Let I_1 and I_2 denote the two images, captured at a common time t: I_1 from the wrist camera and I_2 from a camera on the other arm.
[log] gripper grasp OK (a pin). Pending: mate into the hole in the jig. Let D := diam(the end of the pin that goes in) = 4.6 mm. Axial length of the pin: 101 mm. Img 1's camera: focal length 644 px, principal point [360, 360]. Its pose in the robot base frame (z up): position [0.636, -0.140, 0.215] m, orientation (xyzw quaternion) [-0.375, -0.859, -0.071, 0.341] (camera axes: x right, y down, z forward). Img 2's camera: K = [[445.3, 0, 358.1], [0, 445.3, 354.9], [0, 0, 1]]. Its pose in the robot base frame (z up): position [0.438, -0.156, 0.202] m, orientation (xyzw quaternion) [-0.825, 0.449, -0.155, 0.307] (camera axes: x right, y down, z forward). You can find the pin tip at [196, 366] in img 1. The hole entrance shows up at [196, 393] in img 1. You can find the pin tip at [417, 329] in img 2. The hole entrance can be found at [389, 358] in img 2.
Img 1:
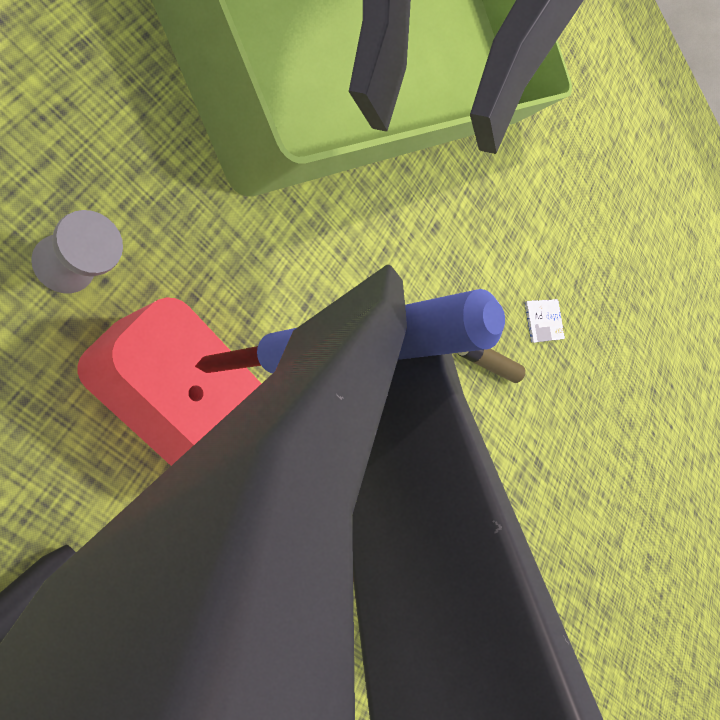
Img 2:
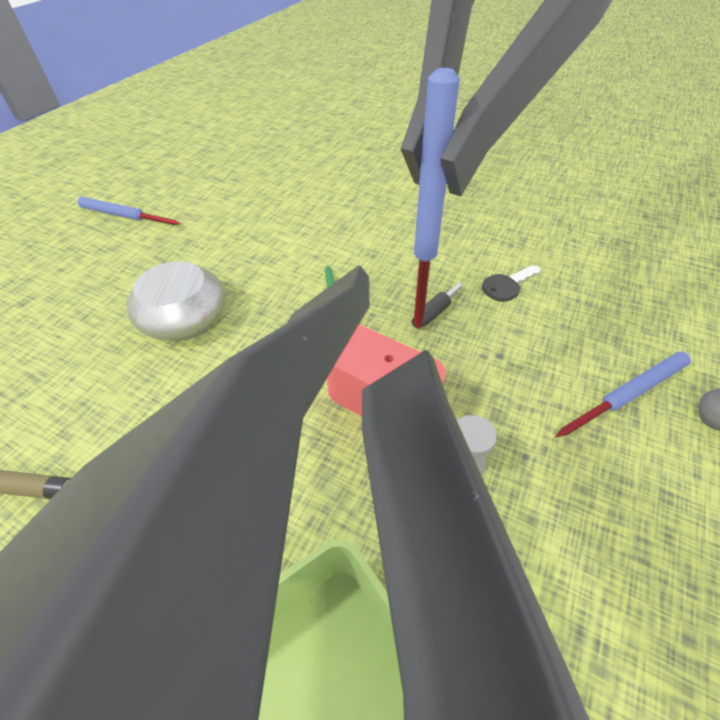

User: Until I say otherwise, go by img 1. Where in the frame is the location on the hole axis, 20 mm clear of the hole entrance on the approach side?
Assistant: [227, 386]
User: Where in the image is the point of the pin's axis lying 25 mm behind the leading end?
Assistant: [242, 358]
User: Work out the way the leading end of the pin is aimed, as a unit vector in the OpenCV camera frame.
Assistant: [-0.63, 0.08, 0.77]
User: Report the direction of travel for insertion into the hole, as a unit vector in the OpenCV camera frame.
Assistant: [-0.64, 0.13, 0.76]
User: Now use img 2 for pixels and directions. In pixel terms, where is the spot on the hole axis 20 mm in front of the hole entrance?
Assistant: [390, 330]
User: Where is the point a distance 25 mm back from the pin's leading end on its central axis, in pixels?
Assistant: [422, 284]
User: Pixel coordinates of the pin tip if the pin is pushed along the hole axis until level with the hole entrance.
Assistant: [413, 362]
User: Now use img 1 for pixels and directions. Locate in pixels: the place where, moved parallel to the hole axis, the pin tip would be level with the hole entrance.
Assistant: [160, 376]
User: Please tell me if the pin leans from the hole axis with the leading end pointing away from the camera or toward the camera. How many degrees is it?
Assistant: 1 deg away
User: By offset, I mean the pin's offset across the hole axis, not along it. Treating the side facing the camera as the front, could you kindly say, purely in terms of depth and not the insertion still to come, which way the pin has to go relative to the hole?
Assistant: Toward the back
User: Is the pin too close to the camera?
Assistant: Yes.
